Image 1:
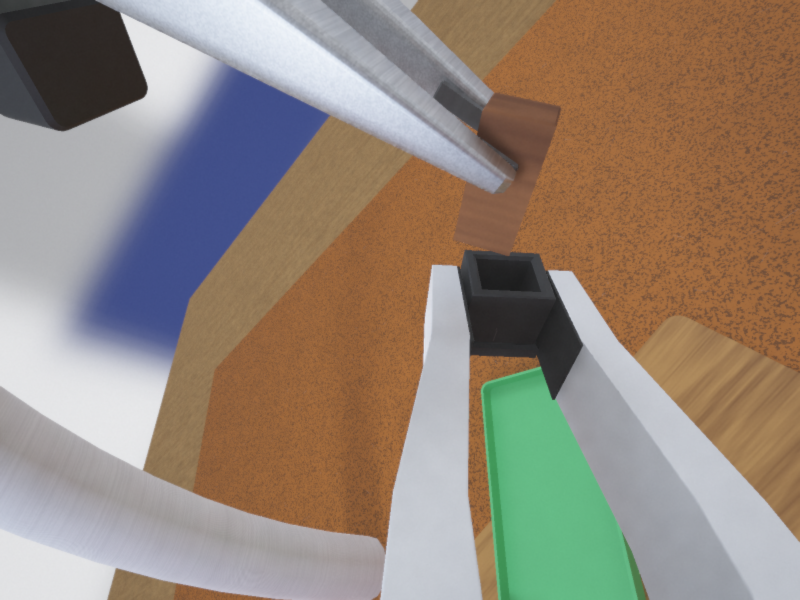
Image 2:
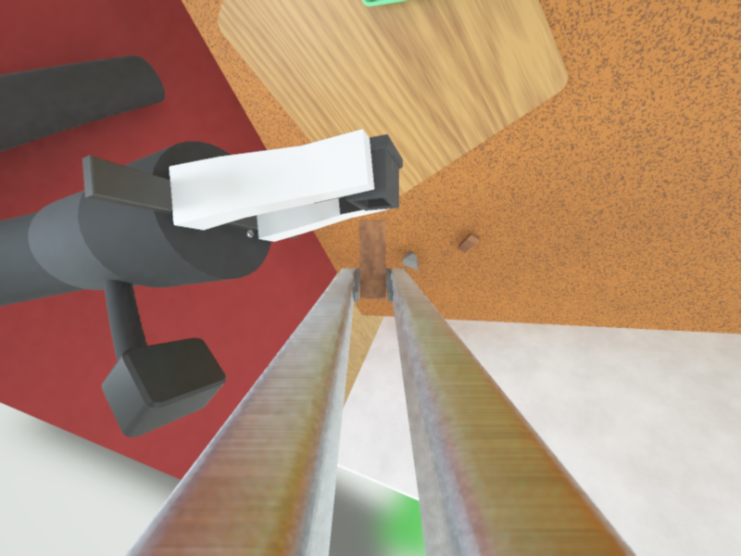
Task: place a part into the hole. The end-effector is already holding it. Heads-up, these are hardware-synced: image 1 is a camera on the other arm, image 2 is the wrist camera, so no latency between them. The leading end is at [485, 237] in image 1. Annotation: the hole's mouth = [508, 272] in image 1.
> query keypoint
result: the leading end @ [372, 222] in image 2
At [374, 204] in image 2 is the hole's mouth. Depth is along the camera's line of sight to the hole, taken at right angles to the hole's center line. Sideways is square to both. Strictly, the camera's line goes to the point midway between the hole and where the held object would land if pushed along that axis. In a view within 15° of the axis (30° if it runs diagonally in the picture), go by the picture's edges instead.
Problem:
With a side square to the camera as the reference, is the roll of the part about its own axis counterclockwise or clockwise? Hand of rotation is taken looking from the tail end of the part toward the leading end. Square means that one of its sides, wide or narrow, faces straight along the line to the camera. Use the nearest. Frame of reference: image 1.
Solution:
Clockwise
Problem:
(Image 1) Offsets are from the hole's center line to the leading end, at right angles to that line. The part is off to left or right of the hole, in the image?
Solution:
Left
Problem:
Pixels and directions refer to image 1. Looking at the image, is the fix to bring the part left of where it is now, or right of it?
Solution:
The fix is to bring it right.
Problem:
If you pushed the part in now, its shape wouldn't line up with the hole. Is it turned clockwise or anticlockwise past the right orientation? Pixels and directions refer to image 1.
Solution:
It's turned clockwise past it.
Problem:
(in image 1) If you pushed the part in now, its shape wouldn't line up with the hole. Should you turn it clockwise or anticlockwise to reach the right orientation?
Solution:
Turn it anticlockwise.
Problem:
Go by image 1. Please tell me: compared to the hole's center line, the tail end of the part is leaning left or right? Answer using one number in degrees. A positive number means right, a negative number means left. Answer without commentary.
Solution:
+1.3
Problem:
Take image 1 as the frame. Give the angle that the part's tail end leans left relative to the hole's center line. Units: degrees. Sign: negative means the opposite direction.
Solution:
-1.3
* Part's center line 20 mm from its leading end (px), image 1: [505, 166]
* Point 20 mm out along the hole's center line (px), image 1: [529, 211]
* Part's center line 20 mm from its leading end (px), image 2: [372, 268]
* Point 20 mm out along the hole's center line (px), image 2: [374, 247]
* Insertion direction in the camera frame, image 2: [0.00, -1.00, -0.02]
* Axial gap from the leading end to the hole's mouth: 0.010 m
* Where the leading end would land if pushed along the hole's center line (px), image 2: [372, 199]
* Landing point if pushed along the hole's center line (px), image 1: [477, 266]
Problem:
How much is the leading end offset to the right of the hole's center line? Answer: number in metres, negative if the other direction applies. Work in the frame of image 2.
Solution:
-0.001
